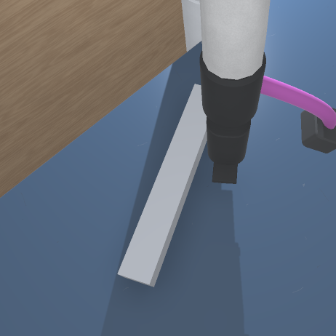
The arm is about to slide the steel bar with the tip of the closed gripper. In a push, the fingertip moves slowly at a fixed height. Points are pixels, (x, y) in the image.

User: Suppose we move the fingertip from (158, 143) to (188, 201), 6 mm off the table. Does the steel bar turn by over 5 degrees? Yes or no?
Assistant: No
